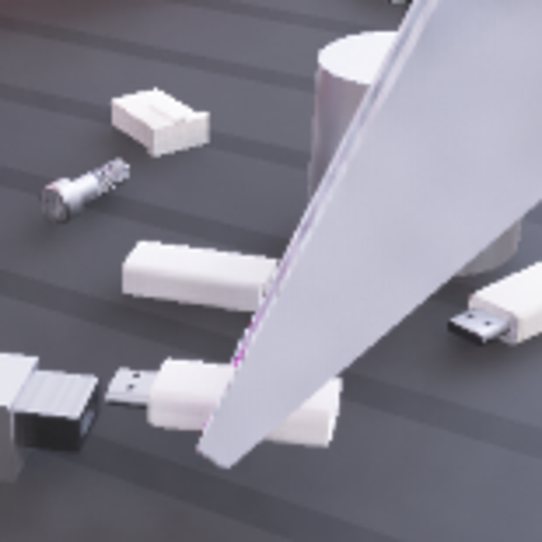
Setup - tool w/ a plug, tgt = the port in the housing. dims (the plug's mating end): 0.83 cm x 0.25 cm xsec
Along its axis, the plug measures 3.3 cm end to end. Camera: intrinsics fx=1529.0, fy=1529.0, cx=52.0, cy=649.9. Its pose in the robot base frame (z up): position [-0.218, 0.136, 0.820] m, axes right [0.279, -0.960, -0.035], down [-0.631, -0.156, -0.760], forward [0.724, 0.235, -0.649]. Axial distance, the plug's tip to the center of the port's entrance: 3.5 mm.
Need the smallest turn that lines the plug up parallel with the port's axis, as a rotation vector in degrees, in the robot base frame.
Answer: [0, 0, 0]
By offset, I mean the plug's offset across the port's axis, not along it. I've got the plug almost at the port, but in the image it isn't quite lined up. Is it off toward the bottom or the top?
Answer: top
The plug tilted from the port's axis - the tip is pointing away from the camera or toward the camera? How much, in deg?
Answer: 0°
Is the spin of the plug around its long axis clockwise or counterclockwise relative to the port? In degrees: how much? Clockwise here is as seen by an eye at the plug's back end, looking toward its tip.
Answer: Unclear from this view: somewhere between 13° clockwise and 17° counterclockwise. I'd look again from closer, or from another side.
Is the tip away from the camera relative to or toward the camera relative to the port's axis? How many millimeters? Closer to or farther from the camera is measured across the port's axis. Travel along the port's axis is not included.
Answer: Can't tell exactly from this view: probably between 8 mm toward and 2 mm away. I'd look again from closer, or from another side.
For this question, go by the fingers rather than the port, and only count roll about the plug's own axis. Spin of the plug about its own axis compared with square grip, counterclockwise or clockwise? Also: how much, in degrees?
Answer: Hard to tell from this view: probably between 15° clockwise and 14° counterclockwise. A closer look or another angle would help.
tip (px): [111, 386]
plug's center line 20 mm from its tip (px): [245, 402]
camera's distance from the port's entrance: 23.3 cm
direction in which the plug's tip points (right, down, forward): [-0.96, -0.16, 0.24]
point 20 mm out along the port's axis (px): [220, 431]
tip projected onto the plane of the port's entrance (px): [89, 383]
